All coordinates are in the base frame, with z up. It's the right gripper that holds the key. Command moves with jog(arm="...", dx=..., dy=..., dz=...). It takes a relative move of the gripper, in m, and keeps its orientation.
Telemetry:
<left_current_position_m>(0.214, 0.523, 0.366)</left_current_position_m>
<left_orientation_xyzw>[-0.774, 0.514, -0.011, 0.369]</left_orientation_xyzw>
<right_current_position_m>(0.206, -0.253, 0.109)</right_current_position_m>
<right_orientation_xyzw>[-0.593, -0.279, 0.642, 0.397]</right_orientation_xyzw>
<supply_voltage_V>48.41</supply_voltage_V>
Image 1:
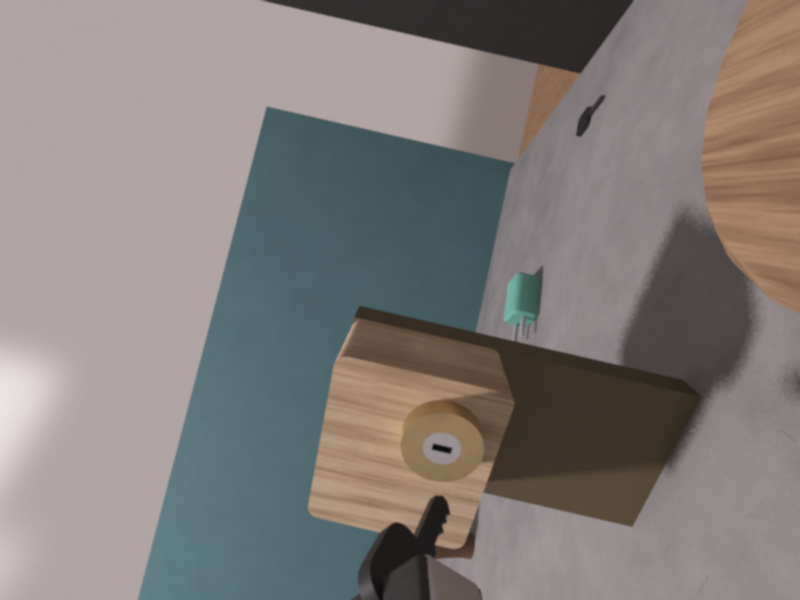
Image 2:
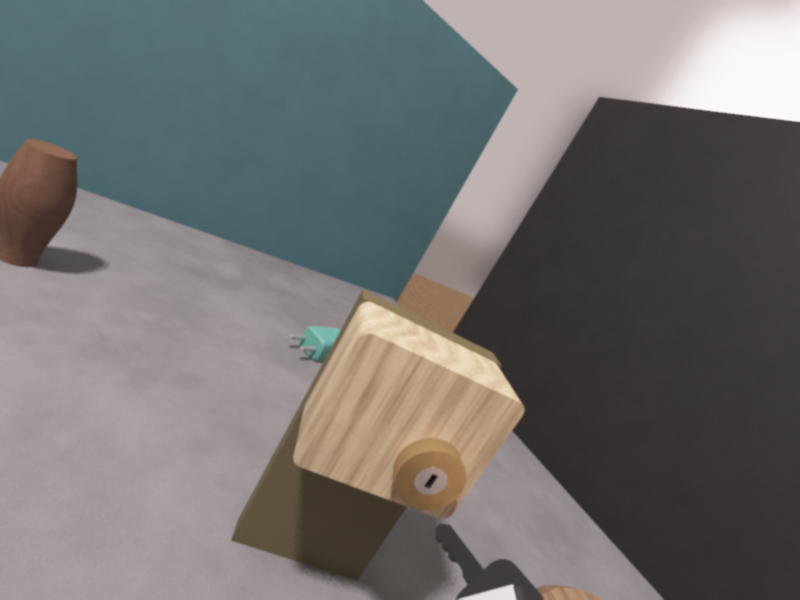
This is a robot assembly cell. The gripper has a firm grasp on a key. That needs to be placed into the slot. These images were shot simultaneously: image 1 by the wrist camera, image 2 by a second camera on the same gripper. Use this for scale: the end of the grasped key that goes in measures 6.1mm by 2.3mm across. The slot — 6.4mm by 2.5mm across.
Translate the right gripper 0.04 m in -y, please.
jog(arm="right", dx=0.000, dy=-0.040, dz=0.000)
